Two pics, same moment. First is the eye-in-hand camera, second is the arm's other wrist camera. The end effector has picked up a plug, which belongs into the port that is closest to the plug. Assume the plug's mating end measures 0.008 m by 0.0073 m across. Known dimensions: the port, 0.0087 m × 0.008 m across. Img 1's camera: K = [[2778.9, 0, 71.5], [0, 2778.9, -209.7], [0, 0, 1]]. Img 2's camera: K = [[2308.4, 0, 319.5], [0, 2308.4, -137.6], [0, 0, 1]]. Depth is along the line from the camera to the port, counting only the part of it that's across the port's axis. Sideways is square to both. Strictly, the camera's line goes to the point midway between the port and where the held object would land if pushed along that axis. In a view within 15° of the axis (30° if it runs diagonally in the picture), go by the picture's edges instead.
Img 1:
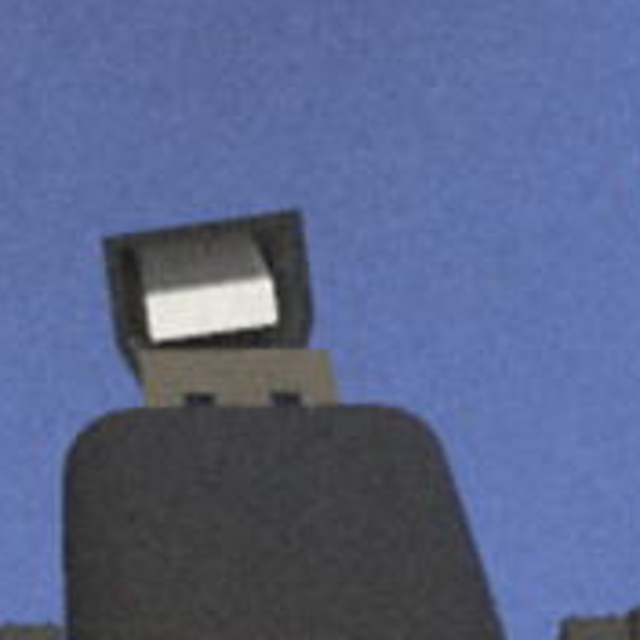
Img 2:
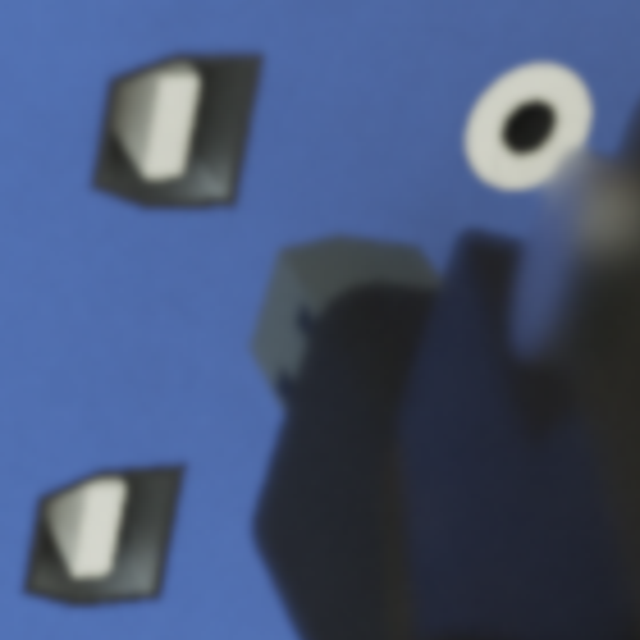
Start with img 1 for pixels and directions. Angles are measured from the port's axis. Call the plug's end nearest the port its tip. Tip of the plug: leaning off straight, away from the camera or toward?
Toward

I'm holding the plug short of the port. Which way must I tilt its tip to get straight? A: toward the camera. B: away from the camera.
B

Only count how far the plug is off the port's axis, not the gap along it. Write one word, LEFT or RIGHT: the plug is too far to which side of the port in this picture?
LEFT

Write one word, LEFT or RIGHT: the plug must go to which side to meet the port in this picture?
RIGHT

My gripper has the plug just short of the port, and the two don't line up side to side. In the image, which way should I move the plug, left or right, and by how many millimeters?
Right, 1 mm

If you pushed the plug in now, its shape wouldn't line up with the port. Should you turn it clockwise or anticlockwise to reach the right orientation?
Turn it anticlockwise.

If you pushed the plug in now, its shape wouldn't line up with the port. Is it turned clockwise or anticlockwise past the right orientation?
It's turned clockwise past it.

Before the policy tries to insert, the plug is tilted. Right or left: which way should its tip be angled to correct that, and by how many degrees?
Left, 4 degrees

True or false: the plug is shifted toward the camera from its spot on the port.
True
